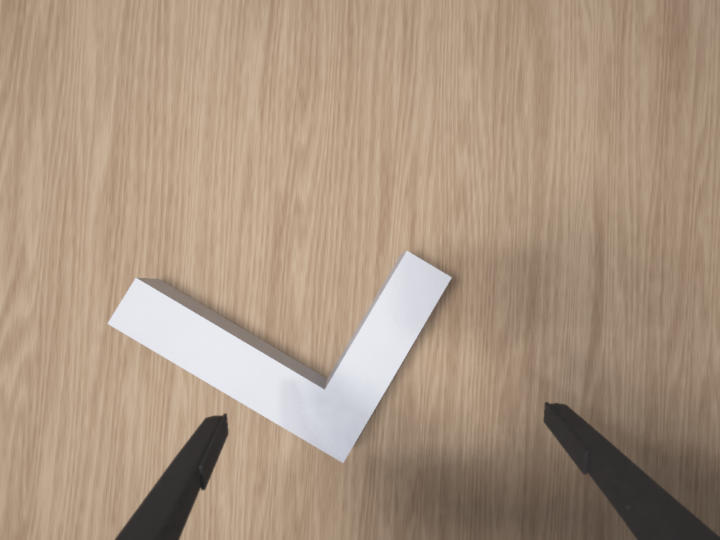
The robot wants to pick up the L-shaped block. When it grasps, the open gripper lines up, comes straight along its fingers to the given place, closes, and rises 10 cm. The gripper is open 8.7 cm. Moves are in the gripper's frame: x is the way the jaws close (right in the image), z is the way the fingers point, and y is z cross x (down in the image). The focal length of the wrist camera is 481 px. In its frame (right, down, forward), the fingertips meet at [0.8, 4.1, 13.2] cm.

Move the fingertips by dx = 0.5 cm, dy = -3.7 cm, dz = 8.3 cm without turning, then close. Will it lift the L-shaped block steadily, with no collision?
No
